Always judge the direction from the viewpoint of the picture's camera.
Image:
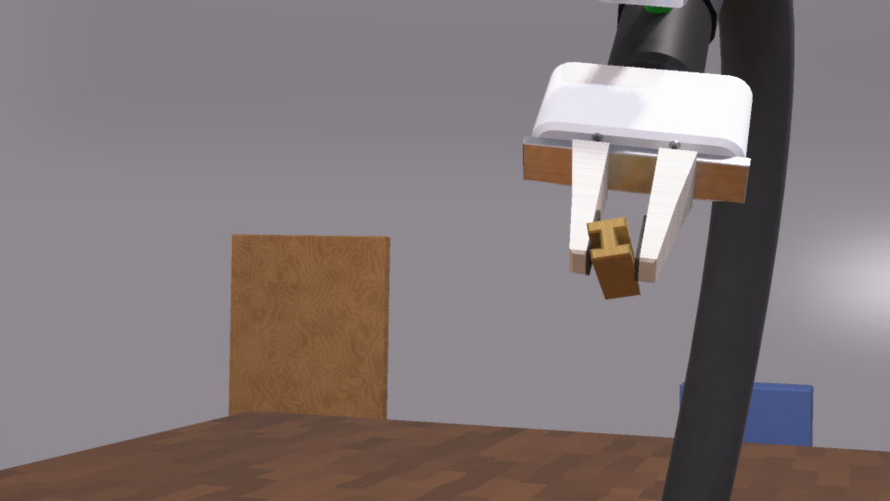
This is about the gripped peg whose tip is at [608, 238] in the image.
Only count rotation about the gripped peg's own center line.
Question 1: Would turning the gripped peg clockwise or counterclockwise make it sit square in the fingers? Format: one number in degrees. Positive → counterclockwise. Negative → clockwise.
-16
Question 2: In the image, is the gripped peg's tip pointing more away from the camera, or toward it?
toward
